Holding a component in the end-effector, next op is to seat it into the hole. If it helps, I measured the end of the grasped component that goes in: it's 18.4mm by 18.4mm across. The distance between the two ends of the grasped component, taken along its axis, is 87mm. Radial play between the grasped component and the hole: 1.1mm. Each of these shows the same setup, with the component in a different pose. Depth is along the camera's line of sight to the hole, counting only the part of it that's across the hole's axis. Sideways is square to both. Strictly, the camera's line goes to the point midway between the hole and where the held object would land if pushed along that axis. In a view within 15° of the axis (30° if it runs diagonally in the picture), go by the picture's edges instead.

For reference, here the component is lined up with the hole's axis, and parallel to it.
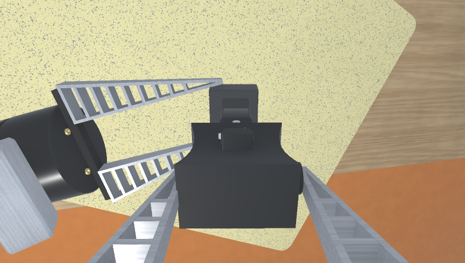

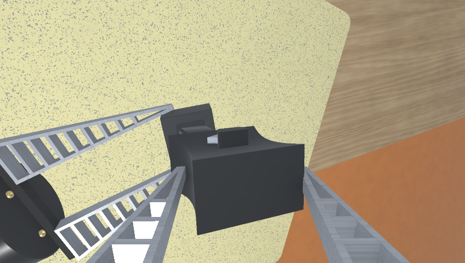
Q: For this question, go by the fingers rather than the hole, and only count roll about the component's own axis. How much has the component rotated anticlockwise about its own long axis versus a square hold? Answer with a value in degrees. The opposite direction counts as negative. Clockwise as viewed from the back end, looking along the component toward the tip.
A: 2

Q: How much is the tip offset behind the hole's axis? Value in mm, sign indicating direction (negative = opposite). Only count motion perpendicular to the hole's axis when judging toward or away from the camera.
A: 0

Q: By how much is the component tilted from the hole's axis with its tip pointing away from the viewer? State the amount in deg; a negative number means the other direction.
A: 5

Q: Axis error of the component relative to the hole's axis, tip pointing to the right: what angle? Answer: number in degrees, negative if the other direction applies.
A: -13

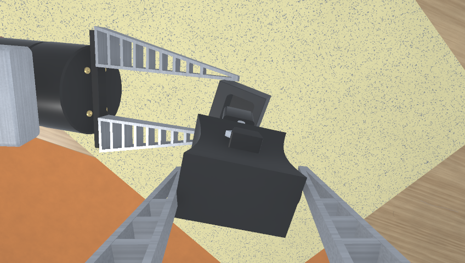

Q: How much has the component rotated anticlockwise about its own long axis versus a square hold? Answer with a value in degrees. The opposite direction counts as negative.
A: -13

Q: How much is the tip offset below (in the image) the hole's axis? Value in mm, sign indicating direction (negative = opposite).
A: 4

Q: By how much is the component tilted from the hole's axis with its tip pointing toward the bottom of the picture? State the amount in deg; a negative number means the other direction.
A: -8

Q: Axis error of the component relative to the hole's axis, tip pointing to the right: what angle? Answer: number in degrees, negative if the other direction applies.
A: -16

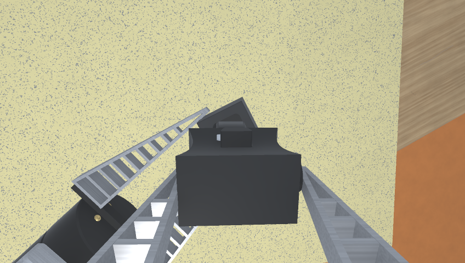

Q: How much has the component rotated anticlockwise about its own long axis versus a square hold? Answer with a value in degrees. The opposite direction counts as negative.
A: 0

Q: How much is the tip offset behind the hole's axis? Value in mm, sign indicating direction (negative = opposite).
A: 0

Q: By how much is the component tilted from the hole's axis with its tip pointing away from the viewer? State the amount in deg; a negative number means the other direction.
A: 3

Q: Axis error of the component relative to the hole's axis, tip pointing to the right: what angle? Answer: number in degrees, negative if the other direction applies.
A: -5

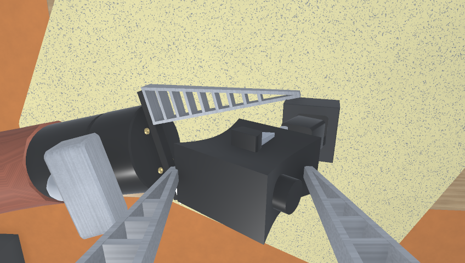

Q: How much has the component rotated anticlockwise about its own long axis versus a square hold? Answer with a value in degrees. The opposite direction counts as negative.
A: -1

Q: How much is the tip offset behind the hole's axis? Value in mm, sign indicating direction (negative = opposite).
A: -2

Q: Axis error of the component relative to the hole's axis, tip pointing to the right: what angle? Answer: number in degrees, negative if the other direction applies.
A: 20

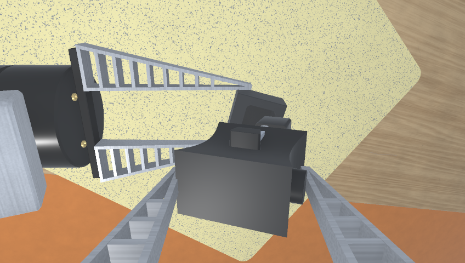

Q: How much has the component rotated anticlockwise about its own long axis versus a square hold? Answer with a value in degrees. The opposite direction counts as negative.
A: -1

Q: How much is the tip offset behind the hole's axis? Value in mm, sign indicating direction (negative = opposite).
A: 4

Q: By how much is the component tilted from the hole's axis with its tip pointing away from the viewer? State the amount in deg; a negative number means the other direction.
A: 10

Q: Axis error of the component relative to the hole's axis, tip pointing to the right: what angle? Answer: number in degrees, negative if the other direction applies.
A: 17

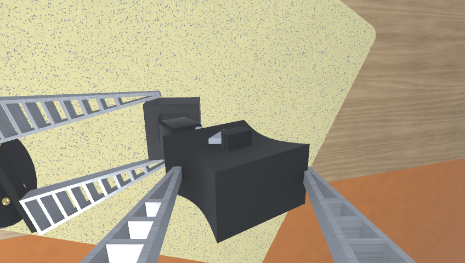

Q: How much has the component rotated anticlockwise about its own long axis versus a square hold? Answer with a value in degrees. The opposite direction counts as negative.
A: 0

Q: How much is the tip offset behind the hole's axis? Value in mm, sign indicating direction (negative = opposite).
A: 0

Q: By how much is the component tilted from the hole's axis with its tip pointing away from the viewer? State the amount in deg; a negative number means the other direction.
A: 13

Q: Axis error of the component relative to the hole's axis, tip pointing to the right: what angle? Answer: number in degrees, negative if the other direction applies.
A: -28

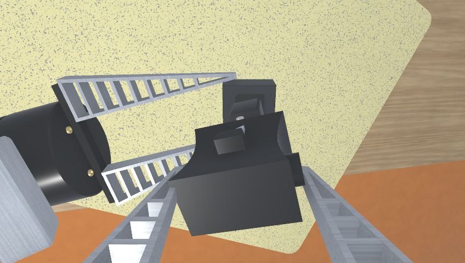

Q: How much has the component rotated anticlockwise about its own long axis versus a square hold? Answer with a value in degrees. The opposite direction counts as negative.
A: 15

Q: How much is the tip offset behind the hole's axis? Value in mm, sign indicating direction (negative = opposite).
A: 1

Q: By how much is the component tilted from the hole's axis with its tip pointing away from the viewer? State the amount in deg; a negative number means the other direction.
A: -4

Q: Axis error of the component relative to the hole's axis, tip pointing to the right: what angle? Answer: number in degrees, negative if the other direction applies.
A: 6
